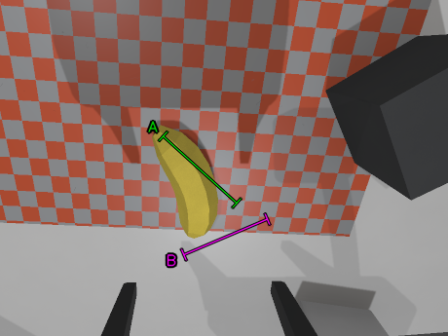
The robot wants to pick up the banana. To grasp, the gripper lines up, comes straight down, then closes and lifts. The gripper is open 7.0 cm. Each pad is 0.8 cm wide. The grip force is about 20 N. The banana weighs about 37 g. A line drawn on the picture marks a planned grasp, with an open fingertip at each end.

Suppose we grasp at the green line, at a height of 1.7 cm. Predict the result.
It slips out of the fingers as they lift.
